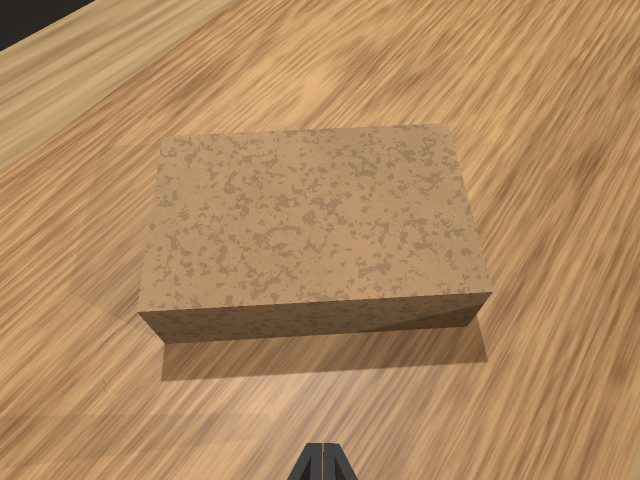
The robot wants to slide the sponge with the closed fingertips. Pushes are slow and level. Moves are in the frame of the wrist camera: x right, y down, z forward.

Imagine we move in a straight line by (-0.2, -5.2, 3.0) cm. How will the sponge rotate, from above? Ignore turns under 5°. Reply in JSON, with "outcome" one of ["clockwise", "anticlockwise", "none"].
{"outcome": "none"}

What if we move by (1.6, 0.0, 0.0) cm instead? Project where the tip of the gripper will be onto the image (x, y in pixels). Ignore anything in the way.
(382, 452)

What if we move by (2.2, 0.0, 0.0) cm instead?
(405, 452)

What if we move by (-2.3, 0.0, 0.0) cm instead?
(234, 452)
